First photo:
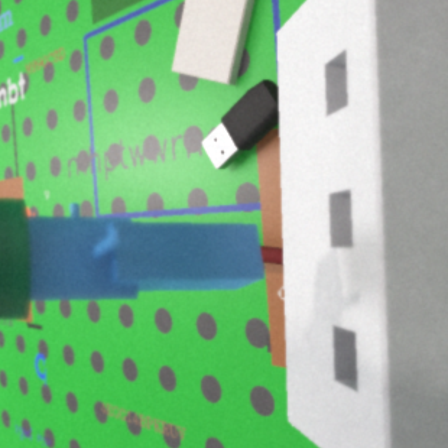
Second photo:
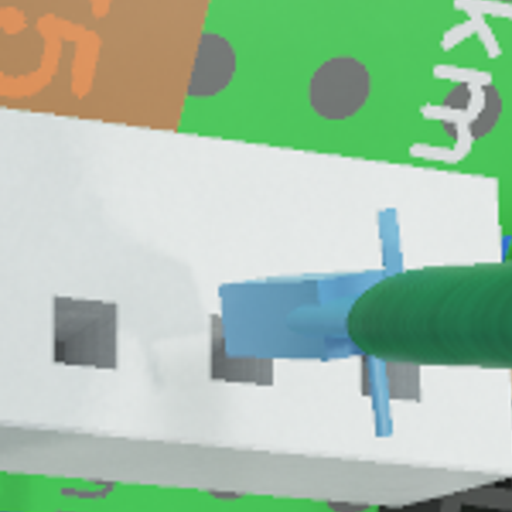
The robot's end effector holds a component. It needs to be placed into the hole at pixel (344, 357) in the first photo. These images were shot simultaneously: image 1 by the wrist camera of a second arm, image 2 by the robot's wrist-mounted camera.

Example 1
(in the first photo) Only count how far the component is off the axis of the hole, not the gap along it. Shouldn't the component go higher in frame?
No
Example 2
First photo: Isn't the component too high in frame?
Yes
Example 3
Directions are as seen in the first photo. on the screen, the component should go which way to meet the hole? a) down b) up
a
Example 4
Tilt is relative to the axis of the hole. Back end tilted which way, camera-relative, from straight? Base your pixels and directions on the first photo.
Toward the camera.
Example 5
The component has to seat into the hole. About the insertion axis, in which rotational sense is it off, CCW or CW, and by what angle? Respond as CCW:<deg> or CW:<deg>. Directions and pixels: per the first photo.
CCW:14
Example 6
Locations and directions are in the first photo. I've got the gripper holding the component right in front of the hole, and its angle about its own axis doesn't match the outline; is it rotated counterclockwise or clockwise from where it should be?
It's rotated 14° counterclockwise from where it should be.
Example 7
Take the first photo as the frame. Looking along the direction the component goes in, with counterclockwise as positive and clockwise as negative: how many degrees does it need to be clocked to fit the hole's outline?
-14°
